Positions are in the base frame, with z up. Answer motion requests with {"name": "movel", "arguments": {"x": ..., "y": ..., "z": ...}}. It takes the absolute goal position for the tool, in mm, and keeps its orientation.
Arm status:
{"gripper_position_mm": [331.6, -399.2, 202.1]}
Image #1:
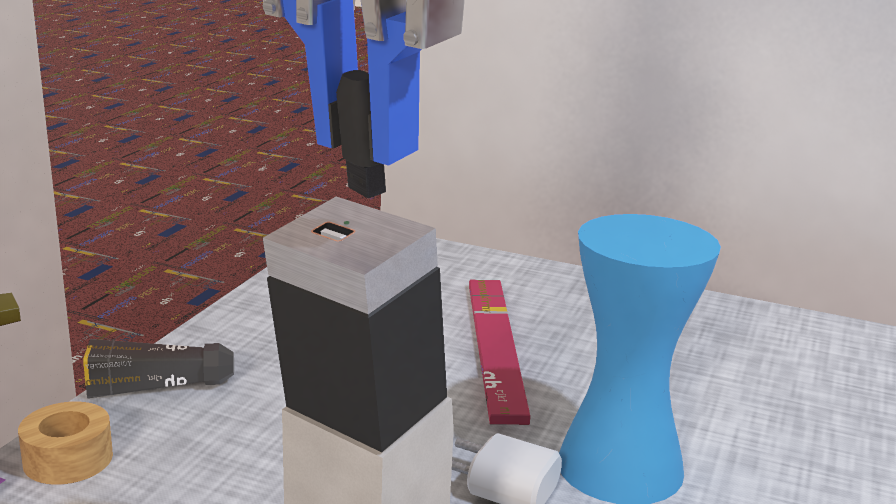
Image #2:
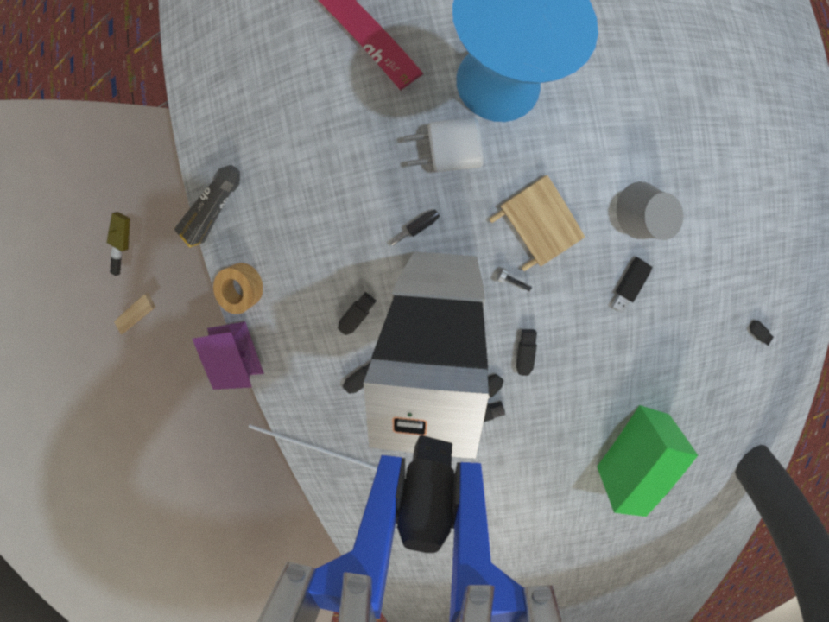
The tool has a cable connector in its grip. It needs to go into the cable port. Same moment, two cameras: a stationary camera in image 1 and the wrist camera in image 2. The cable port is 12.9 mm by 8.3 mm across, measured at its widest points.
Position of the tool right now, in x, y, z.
[331.6, -399.2, 202.1]

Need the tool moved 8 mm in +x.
{"name": "movel", "arguments": {"x": 339.6, "y": -399.2, "z": 202.1}}
